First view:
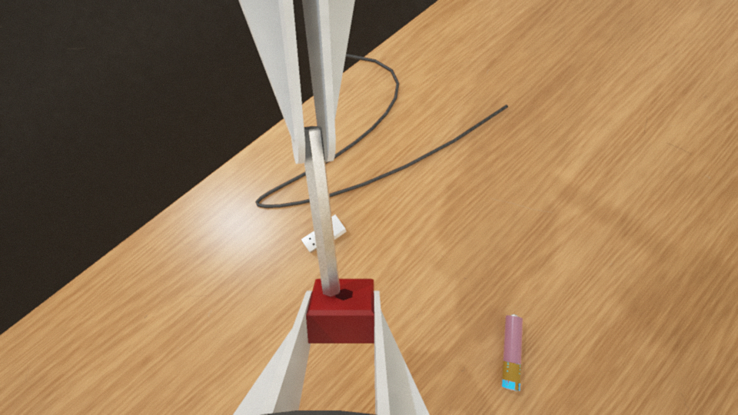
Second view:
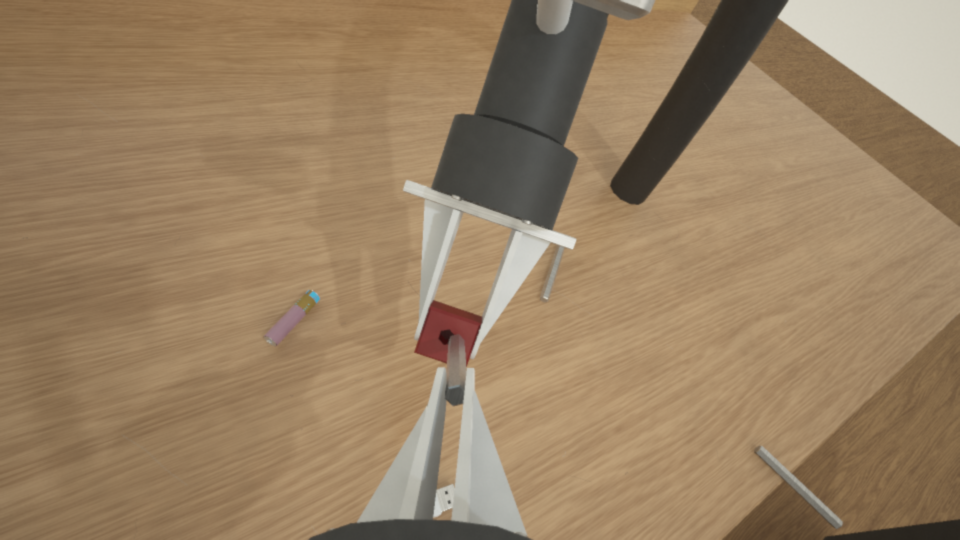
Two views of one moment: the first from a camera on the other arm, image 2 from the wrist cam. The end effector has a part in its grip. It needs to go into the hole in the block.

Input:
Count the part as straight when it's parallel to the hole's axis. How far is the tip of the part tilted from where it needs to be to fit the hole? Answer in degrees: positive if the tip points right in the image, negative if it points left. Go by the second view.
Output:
-3°

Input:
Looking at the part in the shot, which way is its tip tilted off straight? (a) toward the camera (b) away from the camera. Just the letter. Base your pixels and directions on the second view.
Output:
b

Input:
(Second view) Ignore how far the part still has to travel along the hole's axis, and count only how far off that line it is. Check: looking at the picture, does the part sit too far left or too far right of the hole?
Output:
Too far right

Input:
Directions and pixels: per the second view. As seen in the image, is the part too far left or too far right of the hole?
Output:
Too far right
